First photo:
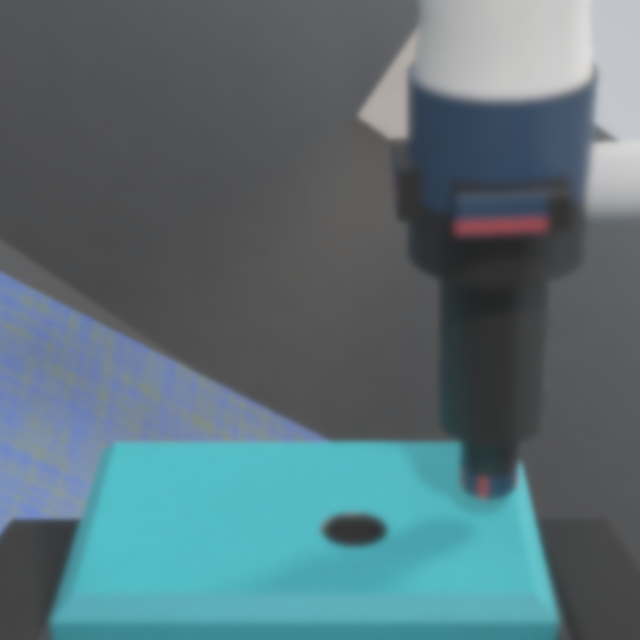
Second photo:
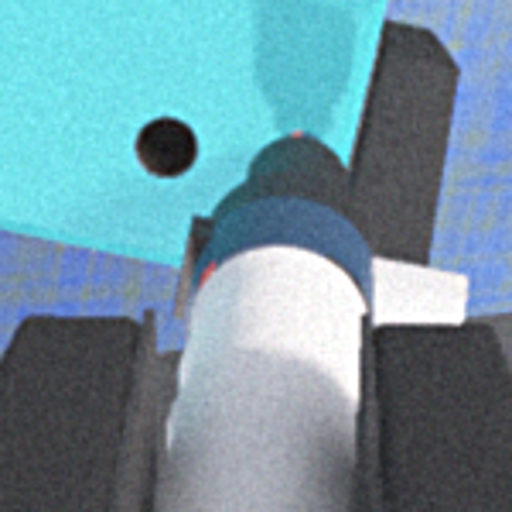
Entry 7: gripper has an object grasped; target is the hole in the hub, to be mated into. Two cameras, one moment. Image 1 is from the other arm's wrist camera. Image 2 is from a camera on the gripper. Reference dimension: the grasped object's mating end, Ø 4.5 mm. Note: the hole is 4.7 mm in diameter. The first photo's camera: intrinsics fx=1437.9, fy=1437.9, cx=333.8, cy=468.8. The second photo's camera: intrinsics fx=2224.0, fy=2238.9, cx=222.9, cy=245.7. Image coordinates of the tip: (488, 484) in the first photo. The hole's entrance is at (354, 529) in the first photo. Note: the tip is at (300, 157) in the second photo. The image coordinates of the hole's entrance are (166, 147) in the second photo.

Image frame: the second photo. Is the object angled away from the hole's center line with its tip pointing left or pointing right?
right

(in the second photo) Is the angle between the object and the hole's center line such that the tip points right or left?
right

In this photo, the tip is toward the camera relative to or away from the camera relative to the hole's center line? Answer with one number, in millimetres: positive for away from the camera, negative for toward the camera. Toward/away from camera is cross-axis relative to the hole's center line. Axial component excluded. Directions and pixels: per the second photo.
-1.1

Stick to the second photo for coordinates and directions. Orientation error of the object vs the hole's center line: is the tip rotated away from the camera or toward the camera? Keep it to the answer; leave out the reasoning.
toward

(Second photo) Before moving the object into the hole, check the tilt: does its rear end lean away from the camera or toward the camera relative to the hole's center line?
away

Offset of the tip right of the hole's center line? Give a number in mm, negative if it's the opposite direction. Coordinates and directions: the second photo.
10.4

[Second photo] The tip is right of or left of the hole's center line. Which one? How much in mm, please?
10.4 mm right
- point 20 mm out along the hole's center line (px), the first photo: (356, 281)
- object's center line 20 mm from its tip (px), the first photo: (496, 239)
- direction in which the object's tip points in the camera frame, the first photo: [0.03, 0.85, 0.53]
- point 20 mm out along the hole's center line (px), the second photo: (149, 234)
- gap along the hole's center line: 2.6 mm
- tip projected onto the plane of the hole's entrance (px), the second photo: (300, 147)
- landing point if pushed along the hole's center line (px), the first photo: (486, 513)
